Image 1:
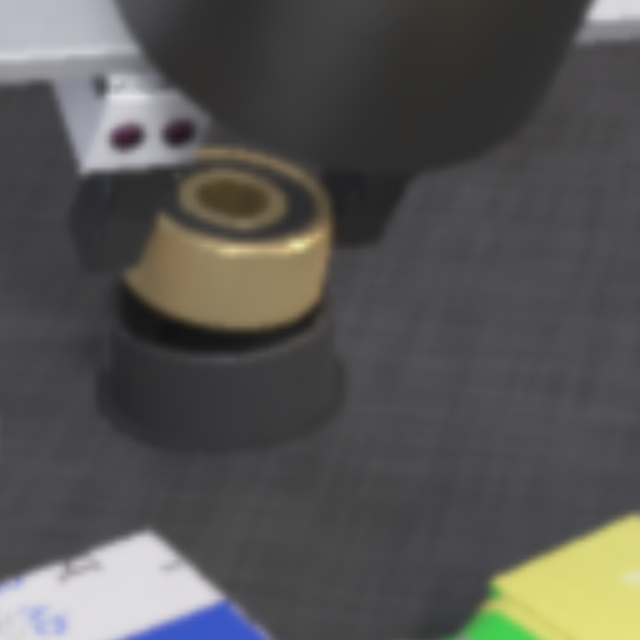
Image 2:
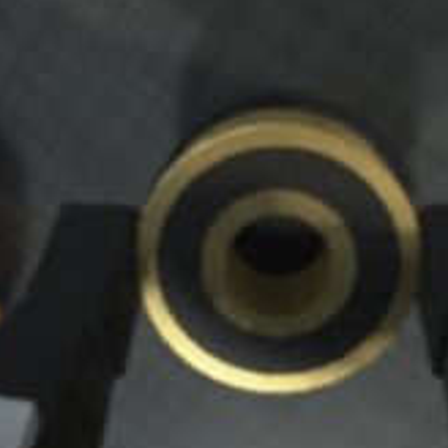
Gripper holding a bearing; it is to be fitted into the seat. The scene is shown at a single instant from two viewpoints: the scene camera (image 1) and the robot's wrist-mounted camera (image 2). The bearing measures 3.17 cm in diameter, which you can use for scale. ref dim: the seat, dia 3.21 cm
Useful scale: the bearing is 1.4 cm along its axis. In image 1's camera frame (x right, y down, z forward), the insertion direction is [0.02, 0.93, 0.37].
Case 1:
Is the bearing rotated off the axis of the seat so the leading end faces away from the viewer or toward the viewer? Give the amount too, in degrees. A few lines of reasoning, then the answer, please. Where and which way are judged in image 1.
If it were straight, the bearing would be seen about 62° from end-on
It's seen about 59° from end-on
Its back end leans 62 - 59 = 3° toward the viewer, so its leading end points away from the viewer
=> 3° away

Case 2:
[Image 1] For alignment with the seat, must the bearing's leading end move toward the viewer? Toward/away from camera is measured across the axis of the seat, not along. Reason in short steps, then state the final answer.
Image 1: leading end at (221, 272), seat at (219, 301)
Image 2: leading end at (278, 232), seat at (272, 242)
Let g be the gap along the axis, d the offset away from image 1's camera, and s the offset to the right in image 1
s ≈ 0.5 mm
In image 1 it looks 4.6 mm out along the axis: 0.87 g + 0.48 d = 4.6
In image 2 it looks -1.5 mm out along the axis: 0.23 g - 0.94 d - 0.25 s = -1.5
Solving: g = 3.9 mm, d = 2.4 mm
=> Yes

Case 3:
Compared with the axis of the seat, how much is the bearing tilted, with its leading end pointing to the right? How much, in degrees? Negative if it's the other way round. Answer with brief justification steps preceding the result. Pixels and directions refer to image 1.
Leading end at (221, 272)
10 mm back along its center line: (229, 218)
If it were straight, that would be at (219, 216)
The difference has a component of 10.1 px to the right
At about 6.37 px/mm, that's 10.1 / 6.37 = 1.6 mm
Its back end leans asin(1.6 / 10) = 9° that way, so its leading end points to the left
=> -9
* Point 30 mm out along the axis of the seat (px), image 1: (213, 131)
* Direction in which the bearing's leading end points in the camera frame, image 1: [-0.14, 0.90, 0.41]
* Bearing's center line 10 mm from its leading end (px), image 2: (278, 256)
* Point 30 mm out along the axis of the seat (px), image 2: (227, 300)
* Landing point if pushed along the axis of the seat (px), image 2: (282, 227)
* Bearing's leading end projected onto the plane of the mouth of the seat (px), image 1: (222, 294)

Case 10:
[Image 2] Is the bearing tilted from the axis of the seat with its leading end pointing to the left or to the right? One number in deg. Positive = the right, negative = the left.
-7

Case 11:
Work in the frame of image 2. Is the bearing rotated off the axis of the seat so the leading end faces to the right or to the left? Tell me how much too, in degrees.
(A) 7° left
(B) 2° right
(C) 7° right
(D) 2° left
A

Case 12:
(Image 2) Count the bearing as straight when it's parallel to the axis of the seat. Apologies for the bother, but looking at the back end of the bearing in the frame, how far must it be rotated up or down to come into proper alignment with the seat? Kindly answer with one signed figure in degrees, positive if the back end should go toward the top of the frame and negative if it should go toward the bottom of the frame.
+6°

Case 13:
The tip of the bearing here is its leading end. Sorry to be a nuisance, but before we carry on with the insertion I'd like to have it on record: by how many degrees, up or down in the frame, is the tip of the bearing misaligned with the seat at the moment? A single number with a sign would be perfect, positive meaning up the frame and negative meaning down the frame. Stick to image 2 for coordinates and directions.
+6°
